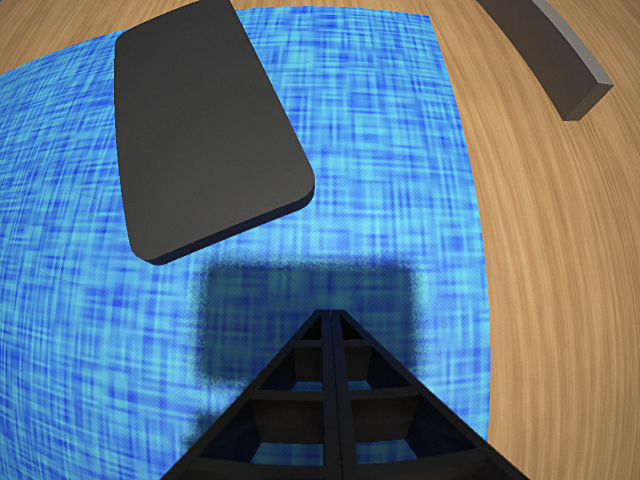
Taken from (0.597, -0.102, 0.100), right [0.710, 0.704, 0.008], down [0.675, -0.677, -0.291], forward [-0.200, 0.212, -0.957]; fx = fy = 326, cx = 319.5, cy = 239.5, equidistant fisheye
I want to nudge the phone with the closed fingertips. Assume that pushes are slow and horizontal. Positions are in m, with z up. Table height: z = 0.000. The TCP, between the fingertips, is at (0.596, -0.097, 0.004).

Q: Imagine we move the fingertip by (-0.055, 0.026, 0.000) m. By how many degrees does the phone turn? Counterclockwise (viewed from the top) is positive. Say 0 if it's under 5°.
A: 6

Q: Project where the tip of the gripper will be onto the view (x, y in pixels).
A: (267, 149)

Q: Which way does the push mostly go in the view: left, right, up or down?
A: up

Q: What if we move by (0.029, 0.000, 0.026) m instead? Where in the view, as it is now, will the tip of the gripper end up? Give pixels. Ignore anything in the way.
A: (429, 404)
